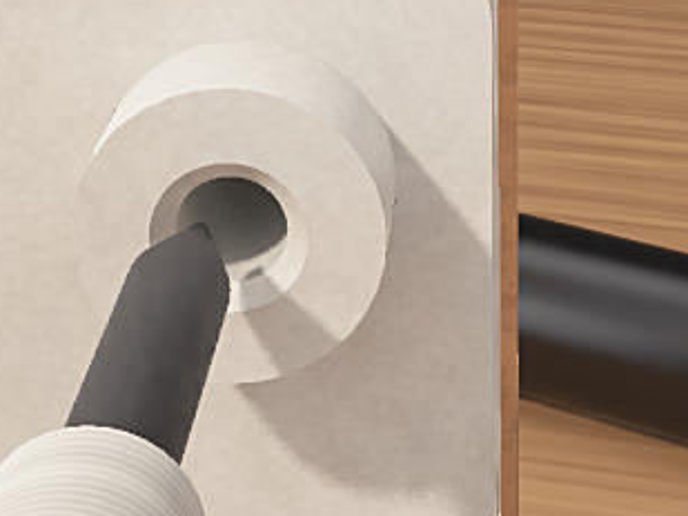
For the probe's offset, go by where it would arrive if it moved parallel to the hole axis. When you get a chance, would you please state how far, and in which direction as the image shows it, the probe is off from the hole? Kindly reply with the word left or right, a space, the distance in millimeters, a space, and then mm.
left 1.7 mm
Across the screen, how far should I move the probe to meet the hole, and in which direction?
1.7 mm to the right
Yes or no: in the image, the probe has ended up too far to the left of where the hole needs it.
Yes
